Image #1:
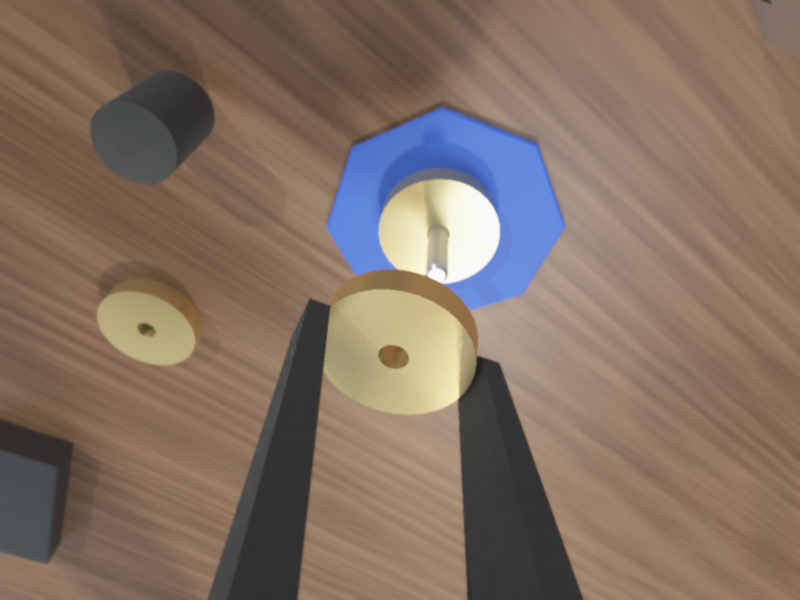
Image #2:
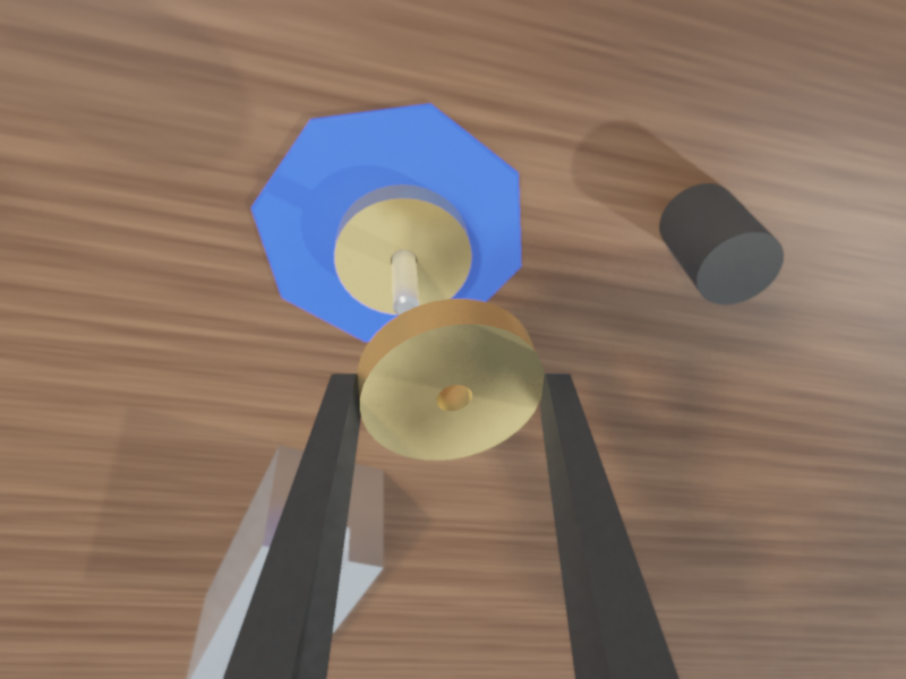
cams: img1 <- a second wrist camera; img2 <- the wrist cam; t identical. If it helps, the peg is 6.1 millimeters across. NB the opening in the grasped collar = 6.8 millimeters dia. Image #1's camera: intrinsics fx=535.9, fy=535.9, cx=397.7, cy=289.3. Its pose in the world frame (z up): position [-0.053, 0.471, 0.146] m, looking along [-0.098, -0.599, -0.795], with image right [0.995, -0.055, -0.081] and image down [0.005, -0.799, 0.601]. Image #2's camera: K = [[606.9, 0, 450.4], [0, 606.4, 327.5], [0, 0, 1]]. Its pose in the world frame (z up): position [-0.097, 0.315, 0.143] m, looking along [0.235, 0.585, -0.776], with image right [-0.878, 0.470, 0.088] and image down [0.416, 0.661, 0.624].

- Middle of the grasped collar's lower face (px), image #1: (399, 334)
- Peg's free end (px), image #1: (436, 275)
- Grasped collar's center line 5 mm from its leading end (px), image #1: (395, 348)
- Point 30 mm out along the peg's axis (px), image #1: (433, 355)
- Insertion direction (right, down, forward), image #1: [0.08, -0.60, 0.79]
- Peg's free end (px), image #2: (406, 309)
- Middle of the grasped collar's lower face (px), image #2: (446, 370)
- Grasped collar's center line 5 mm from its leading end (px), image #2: (451, 387)
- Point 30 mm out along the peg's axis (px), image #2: (411, 402)
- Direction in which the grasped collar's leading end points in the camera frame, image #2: [-0.19, -0.61, 0.77]
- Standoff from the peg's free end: 24.4 mm
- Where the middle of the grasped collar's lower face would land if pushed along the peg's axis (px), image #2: (437, 298)
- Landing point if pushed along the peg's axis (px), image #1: (407, 272)
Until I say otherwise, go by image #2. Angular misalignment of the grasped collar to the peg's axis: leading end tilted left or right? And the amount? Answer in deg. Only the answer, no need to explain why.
Left, 5.8 deg
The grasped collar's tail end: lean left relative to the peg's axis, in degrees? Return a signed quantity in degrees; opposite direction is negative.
-5.8
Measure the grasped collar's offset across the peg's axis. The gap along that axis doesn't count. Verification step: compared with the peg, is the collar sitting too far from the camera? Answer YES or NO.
NO
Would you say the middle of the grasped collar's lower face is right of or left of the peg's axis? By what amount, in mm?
Right, 7.5 mm
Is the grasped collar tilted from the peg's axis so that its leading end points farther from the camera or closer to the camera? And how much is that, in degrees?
0.0 deg
